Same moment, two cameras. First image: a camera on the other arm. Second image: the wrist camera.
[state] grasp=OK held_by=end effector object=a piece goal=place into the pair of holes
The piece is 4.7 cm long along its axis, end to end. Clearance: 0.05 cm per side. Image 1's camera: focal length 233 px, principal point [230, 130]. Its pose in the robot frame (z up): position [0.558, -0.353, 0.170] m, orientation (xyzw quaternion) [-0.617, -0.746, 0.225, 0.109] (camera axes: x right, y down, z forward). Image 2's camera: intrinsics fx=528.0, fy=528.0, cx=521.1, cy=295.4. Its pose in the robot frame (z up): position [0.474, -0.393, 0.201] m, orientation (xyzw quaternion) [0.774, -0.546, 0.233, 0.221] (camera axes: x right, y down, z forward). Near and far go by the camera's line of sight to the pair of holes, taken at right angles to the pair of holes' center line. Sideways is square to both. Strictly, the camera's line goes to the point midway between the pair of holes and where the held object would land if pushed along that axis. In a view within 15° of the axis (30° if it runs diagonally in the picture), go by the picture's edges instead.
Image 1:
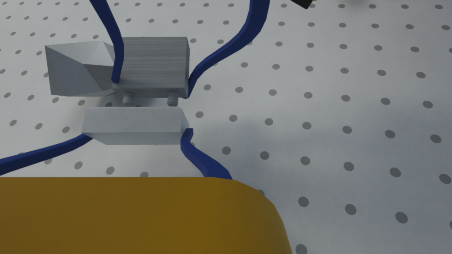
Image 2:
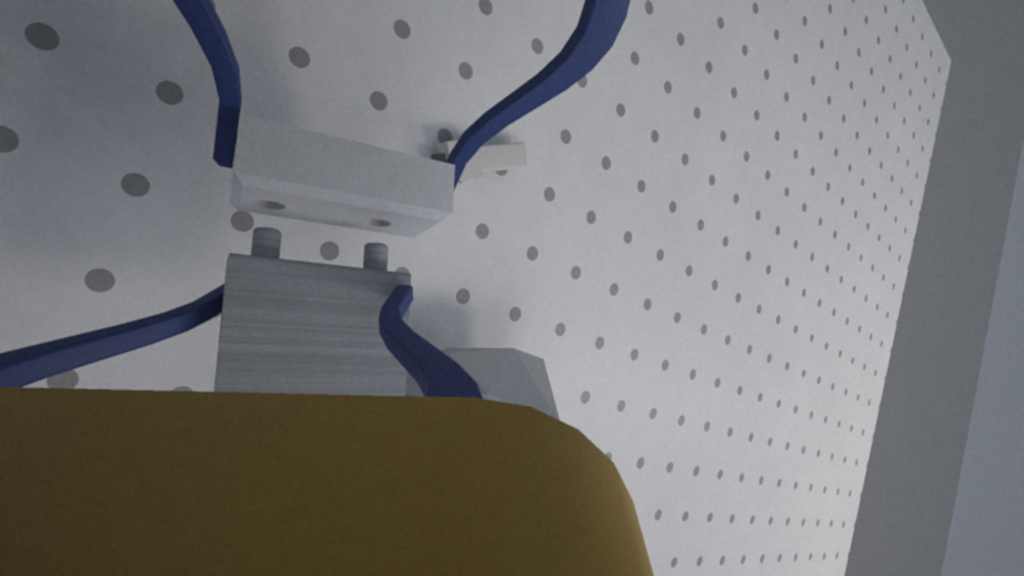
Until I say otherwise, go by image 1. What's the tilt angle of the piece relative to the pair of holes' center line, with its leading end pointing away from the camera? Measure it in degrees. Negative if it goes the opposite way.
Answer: 0

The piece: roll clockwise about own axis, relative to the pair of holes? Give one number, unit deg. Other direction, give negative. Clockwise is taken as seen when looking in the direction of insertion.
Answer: 0

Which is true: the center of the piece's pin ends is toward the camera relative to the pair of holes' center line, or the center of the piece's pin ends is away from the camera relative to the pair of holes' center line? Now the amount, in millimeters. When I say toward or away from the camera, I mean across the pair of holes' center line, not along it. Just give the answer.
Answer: 0.2 mm away

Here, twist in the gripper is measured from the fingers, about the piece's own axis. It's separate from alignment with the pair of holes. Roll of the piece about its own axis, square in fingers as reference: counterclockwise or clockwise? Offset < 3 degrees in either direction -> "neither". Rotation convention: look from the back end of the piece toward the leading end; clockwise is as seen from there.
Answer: clockwise
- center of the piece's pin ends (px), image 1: [150, 105]
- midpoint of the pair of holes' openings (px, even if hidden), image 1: [149, 114]
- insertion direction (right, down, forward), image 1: [0.01, 0.95, -0.30]
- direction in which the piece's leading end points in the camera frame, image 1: [0.02, 0.95, -0.30]
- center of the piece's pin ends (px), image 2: [324, 237]
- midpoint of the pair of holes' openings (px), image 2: [326, 214]
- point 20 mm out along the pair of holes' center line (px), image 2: [320, 287]
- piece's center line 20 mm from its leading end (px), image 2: [319, 311]
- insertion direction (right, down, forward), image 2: [0.03, -0.99, 0.14]
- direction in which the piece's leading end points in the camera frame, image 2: [0.02, -0.99, 0.14]
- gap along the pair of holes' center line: 6.4 mm
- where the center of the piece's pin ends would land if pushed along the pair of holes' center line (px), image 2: [326, 214]
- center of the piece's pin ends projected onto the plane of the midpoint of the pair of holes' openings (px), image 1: [149, 114]

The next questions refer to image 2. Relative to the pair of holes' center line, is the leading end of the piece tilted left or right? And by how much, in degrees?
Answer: 0 degrees
